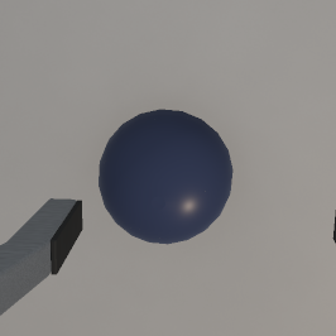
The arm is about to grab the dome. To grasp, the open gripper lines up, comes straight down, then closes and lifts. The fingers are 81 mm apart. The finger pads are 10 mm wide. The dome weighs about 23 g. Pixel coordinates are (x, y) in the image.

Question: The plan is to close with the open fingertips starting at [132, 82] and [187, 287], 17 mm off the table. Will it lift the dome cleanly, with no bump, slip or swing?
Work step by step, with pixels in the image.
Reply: Way in: clear.
The fingers overlap it by 10 mm from their tips.
They meet a corner or a slope.
That's too steep for friction to hold.
Answer: No.
